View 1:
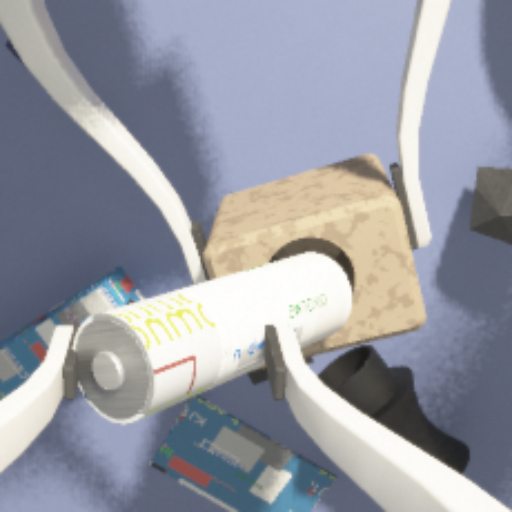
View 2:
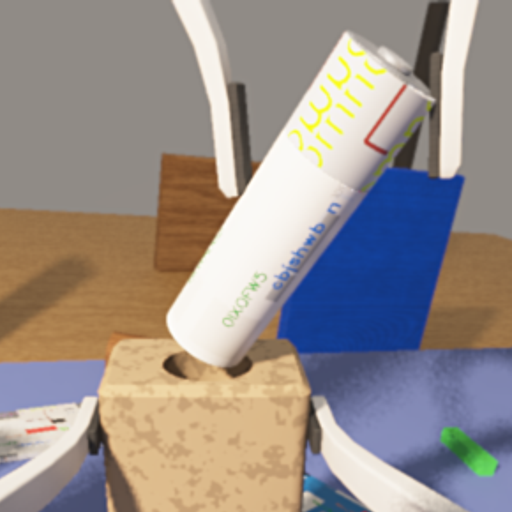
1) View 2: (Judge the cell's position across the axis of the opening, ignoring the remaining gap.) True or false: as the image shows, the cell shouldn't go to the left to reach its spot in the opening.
True

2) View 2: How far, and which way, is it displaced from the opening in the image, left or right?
0.7 mm left

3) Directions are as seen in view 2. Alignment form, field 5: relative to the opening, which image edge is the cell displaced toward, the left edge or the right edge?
Left edge

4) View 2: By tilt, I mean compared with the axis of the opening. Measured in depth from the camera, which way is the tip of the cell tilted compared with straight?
Away from the camera

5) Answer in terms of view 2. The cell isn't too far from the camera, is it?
Yes, it is.

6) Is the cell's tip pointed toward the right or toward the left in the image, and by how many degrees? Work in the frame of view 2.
Toward the left, 30.0°

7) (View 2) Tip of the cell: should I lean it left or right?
Right.
